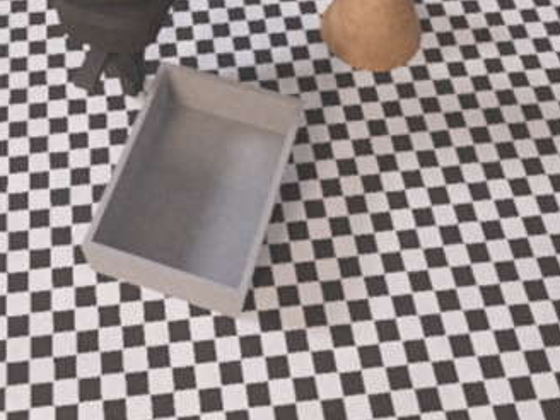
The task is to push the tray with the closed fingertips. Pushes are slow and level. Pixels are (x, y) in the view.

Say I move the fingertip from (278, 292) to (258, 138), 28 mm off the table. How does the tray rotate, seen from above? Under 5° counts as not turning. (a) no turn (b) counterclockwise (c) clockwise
b
